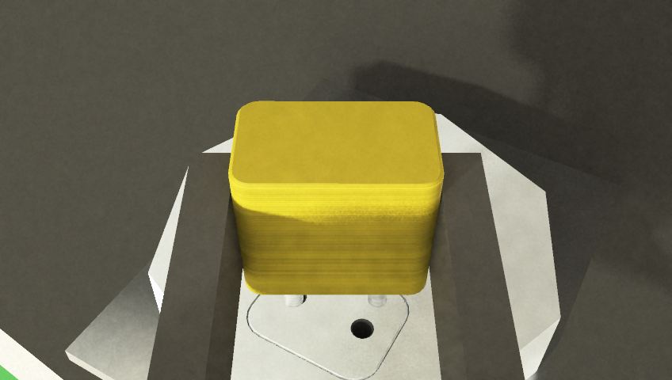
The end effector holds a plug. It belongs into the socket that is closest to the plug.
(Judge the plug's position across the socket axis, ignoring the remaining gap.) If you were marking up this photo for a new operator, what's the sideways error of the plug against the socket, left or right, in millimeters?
Right, 1.6 mm

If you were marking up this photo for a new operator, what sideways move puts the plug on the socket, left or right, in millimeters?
Left, 1.6 mm

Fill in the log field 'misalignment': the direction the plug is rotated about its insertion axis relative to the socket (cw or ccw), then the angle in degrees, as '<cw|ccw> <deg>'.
ccw 29.3

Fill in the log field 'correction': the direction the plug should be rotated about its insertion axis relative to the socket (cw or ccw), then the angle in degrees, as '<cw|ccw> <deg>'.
cw 29.3

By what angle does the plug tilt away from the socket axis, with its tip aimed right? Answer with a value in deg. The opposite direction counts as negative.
0.9

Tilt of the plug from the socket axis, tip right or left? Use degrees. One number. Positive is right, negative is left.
0.9

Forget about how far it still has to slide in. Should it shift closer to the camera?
No

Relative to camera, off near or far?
Near

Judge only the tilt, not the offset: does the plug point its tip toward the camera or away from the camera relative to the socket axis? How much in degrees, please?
away, 0.8 degrees

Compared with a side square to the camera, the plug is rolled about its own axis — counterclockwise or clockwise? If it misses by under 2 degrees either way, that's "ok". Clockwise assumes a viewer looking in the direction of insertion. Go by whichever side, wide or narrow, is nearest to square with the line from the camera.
ok
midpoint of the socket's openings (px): [328, 312]
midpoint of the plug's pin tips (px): [335, 300]
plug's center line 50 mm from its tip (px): [336, 140]
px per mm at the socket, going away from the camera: 3.4
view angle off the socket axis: 33.7 degrees
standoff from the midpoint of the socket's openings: 13.3 mm
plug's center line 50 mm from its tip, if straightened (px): [340, 137]
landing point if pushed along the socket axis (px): [334, 332]
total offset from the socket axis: 6.0 mm
